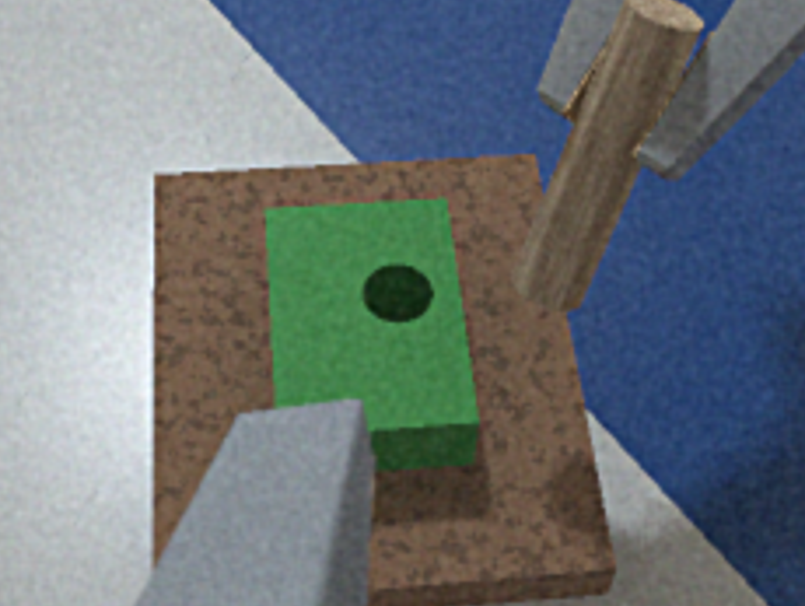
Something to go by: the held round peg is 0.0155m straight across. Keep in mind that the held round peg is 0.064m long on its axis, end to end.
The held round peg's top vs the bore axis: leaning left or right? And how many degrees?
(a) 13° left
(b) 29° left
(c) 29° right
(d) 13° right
d
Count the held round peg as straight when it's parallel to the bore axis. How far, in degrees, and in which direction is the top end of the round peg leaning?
13° to the right
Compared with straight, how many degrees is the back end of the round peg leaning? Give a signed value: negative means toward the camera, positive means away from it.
+23°
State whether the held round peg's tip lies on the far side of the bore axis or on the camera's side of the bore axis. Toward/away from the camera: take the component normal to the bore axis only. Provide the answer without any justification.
Camera's side
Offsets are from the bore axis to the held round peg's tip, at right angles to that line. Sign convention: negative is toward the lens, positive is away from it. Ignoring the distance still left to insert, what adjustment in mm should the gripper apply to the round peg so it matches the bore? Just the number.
8.8
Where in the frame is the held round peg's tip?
(547, 288)
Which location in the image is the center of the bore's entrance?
(397, 293)
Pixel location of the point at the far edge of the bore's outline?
(401, 264)
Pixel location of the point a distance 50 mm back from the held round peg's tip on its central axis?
(636, 77)
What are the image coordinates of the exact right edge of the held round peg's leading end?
(582, 299)
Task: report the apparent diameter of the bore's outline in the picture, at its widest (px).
72 px
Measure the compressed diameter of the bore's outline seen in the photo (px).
59 px
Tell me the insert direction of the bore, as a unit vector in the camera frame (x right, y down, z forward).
[-0.06, 0.63, 0.77]
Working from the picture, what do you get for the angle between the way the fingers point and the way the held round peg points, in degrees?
29°
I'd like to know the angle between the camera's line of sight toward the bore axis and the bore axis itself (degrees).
35°
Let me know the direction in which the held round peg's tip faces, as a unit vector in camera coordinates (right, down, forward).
[-0.31, 0.83, 0.45]
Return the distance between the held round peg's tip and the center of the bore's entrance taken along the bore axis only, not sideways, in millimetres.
20.6 mm
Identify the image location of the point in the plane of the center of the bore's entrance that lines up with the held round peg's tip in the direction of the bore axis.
(537, 343)
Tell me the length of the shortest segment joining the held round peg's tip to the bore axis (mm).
32.5 mm
